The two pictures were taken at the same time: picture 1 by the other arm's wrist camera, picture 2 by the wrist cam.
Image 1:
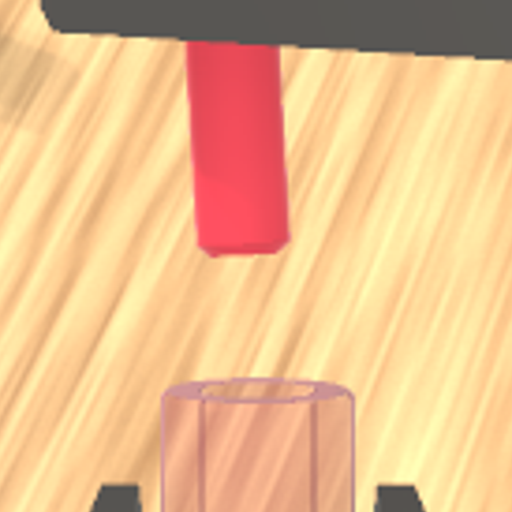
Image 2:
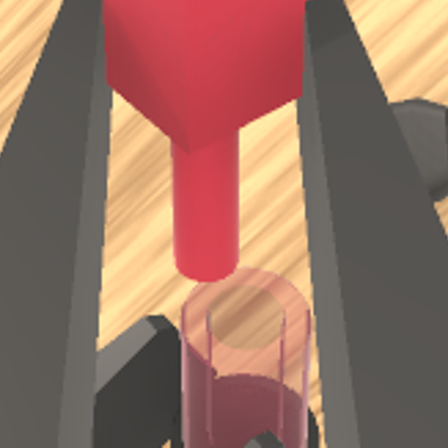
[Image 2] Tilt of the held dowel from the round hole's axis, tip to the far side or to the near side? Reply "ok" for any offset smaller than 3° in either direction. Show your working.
If it were straight, the held dowel would be seen about 42° from end-on
It's seen about 46° from end-on
Its back end leans 46 - 42 = 4° to the far side, so its tip points to the near side
Answer: Near side

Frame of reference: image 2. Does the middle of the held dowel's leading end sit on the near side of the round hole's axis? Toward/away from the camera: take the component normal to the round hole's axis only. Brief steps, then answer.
Image 2: tip at [206, 264], round hole at [245, 316]
Image 1: tip at [244, 254], round hole at [257, 390]
Let g be the gap along the axis, d the offset away from image 2's camera, and s the offset to the right in image 2
s ≈ -4.1 mm
In image 2 it looks 4.9 mm out along the axis: 0.64 g + 0.77 d + 0.02 s = 4.9
In image 1 it looks 9.4 mm out along the axis: 0.99 g + 0.09 d + 0.11 s = 9.4
Solving: g = 10.1 mm, d = -1.9 mm
Answer: Yes
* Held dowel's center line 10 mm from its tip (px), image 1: [235, 110]
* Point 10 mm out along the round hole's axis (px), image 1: [257, 251]
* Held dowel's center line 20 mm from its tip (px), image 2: [204, 103]
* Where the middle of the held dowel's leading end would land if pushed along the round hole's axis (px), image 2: [207, 332]
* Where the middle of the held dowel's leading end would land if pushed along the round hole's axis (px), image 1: [244, 399]

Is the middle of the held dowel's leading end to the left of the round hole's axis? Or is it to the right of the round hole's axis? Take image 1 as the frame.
Left
